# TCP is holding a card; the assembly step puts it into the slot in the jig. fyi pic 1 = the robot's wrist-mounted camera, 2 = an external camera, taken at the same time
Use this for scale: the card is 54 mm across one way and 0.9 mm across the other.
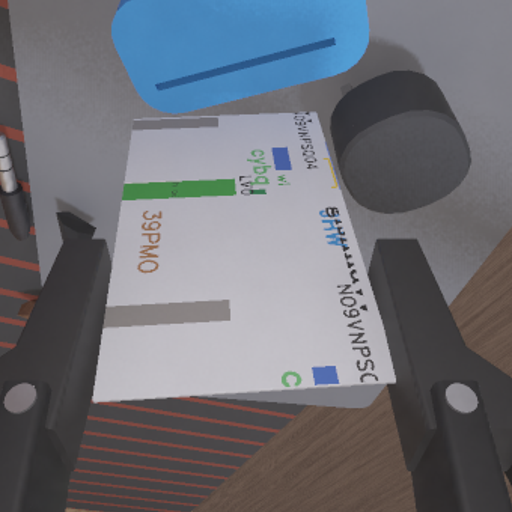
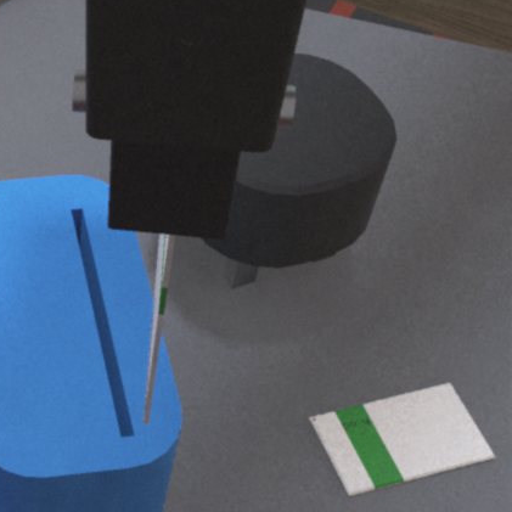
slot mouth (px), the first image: (242, 65)
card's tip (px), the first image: (225, 116)
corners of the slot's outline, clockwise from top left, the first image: (154, 84), (334, 37), (335, 45), (158, 91)
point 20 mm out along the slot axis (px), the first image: (243, 102)
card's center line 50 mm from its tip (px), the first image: (236, 240)
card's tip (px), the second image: (155, 304)
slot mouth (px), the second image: (100, 314)
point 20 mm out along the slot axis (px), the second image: (107, 249)
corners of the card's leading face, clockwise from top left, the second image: (161, 207), (166, 208), (149, 418), (143, 417)
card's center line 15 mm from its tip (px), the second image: (163, 249)
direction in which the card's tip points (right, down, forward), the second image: [0.01, 0.70, 0.72]
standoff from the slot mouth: 12 mm
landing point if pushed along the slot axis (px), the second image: (149, 342)
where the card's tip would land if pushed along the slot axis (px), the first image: (226, 94)
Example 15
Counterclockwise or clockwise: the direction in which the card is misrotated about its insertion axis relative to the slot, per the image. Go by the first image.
clockwise
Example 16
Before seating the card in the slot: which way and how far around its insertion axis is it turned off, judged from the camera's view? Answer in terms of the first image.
clockwise 16°
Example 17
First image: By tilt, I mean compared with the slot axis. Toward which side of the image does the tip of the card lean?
Left
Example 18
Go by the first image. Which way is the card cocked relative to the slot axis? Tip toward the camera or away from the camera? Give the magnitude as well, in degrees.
away, 1°
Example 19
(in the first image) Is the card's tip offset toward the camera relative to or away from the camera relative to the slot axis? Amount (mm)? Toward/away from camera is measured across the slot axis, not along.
away, 10 mm
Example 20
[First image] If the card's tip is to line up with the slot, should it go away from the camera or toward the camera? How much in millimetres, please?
toward, 10 mm
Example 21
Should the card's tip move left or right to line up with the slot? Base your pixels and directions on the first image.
right
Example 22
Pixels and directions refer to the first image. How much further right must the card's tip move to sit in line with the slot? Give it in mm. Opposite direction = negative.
5
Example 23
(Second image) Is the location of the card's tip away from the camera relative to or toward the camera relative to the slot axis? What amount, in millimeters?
toward, 5 mm
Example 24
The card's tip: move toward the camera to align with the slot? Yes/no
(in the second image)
no
